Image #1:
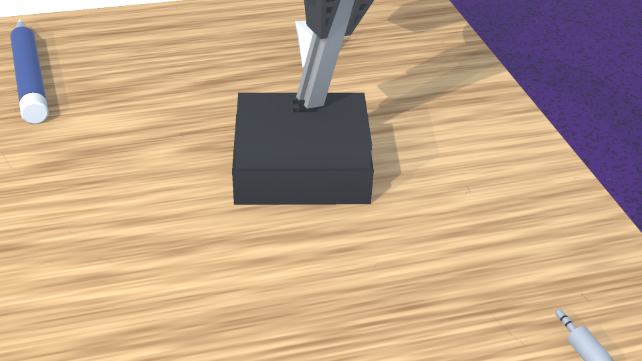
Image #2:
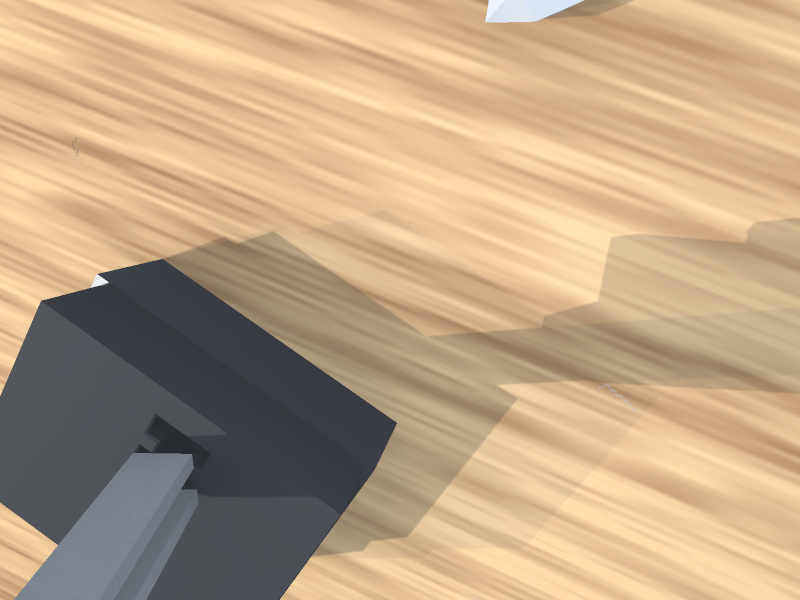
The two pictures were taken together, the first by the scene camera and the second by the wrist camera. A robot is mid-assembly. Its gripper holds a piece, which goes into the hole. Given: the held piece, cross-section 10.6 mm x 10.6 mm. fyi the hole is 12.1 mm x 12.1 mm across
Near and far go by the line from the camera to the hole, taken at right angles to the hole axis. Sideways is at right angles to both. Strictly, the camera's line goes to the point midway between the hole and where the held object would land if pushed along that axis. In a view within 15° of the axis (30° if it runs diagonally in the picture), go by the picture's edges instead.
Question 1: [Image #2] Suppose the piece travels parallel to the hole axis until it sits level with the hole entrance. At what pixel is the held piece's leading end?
(175, 469)
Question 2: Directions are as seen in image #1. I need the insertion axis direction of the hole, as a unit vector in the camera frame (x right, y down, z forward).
[-0.03, 0.77, 0.64]
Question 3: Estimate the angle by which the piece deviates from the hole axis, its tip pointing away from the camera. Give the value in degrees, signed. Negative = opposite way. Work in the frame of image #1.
-1
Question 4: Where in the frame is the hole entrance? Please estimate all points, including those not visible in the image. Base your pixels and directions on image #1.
(305, 105)
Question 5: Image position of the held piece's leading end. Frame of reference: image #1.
(309, 102)
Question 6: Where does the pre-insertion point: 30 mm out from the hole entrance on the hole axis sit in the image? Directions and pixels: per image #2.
(35, 567)
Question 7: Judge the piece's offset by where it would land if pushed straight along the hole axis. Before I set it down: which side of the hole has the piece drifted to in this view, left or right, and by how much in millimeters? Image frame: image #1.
Right, 2.2 millimeters
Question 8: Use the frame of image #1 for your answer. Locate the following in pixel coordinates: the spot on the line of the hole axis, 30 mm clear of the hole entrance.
(306, 55)
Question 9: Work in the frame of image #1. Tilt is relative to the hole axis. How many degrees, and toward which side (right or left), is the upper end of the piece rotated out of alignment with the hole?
12° to the right
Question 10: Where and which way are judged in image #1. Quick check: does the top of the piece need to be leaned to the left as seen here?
Yes.
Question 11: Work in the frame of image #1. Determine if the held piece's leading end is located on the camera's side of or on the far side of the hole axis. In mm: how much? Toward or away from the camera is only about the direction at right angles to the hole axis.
1.0 mm to the camera's side
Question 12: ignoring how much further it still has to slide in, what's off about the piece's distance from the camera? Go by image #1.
it's too close
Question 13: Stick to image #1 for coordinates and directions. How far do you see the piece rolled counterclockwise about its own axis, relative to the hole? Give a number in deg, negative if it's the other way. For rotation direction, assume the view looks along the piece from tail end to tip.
32
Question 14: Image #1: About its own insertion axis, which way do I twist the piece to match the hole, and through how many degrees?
Clockwise, through 32 degrees.
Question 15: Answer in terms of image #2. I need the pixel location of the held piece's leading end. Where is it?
(168, 475)
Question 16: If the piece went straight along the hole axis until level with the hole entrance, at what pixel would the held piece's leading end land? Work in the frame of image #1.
(309, 106)
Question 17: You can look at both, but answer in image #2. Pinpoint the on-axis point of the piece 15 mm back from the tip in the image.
(128, 535)
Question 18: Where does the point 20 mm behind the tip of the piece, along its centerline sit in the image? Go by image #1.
(318, 70)
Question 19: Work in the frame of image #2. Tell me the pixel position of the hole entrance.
(169, 458)
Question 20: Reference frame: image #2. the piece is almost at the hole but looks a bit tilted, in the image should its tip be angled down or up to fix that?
its tip should be angled down.
